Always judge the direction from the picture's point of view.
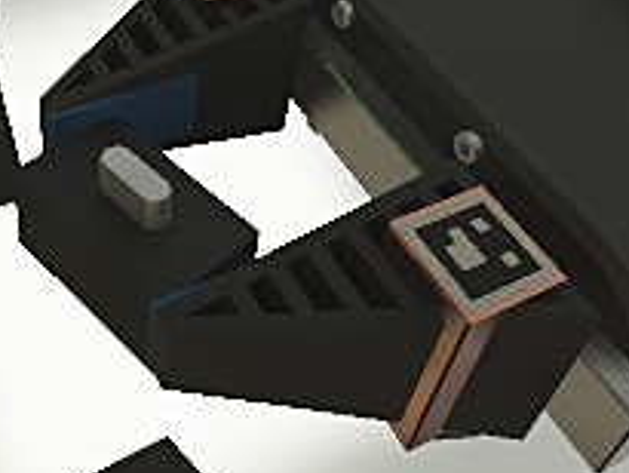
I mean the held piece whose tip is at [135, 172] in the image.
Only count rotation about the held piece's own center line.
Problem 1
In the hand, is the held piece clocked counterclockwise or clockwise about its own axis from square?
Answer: Counterclockwise
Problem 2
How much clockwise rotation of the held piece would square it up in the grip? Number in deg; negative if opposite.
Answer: 17
